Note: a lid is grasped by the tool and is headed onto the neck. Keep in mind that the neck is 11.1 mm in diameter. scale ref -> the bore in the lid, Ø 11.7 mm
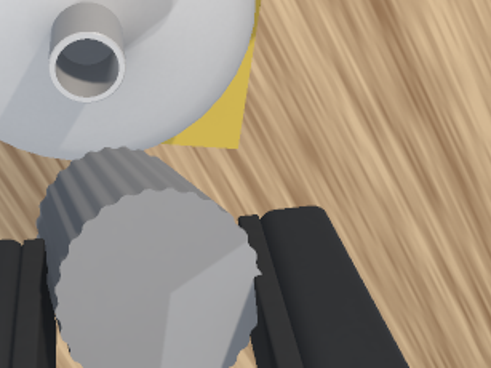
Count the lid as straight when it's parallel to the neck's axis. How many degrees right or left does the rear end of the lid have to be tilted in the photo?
7° left.
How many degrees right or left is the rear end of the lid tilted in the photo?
7° right.
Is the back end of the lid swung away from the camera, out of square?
No
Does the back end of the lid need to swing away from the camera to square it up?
Yes
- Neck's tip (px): (87, 68)
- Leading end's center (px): (116, 226)
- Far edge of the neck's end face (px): (88, 103)
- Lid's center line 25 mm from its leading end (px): (159, 292)
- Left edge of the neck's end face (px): (48, 69)
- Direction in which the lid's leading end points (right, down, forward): [-0.18, 0.04, 0.98]
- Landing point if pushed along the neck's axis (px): (107, 66)
